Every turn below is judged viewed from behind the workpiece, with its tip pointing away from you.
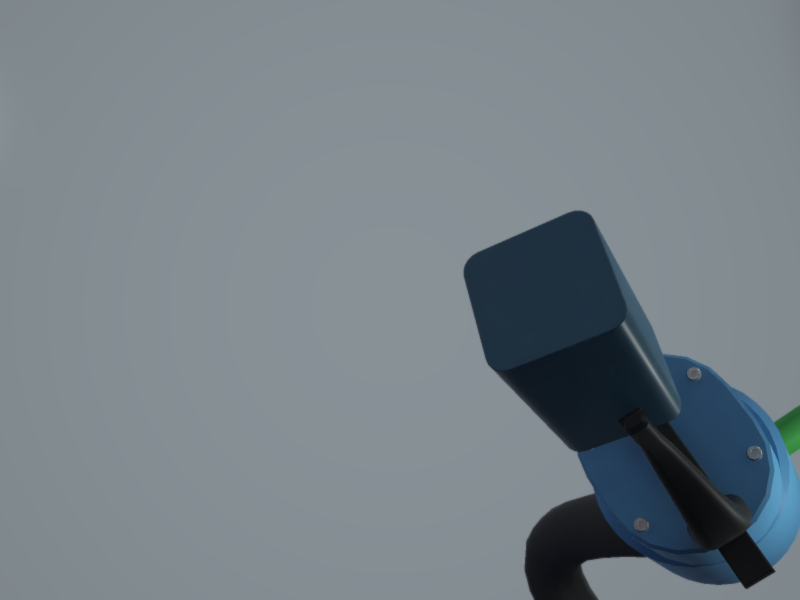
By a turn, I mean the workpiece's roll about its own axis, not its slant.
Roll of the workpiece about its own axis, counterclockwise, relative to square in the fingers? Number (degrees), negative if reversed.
14

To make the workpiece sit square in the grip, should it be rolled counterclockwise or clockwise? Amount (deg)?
14° clockwise
